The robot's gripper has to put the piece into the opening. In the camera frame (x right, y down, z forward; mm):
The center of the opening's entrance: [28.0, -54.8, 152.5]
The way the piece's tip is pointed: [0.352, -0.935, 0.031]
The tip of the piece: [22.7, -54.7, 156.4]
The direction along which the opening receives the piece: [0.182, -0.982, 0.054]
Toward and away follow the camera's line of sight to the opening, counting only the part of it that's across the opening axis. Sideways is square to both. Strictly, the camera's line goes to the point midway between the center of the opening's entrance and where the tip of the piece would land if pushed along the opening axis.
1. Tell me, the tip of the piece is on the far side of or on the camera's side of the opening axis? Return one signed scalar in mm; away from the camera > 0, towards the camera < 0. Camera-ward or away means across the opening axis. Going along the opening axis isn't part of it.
3
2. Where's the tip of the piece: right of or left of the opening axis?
left
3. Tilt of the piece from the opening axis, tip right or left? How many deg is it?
10° right
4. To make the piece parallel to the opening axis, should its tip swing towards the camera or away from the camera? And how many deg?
0°
